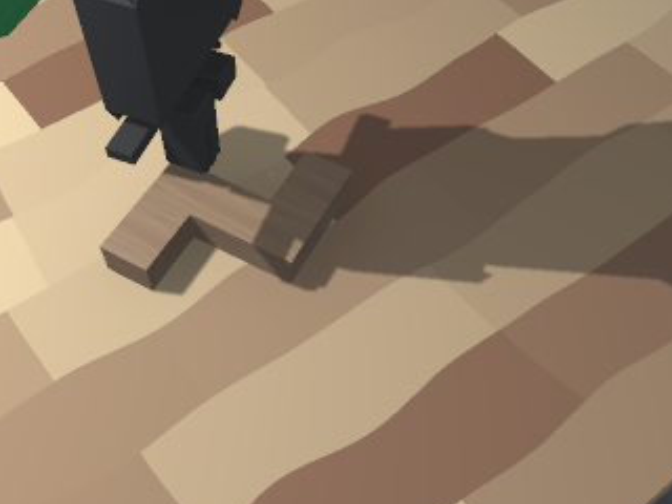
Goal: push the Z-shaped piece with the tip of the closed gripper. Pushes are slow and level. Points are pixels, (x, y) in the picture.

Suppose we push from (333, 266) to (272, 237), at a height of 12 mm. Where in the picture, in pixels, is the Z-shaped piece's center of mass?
(231, 219)

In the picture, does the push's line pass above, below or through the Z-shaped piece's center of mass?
Through it

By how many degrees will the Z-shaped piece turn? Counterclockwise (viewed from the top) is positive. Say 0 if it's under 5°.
0
